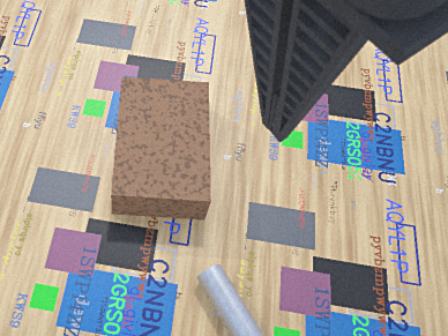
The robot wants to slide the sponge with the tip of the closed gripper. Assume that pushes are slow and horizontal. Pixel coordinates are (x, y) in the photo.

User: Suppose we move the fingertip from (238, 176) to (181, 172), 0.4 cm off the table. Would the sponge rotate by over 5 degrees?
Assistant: Yes.

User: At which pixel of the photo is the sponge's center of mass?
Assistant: (161, 146)

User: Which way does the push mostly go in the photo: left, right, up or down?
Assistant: left
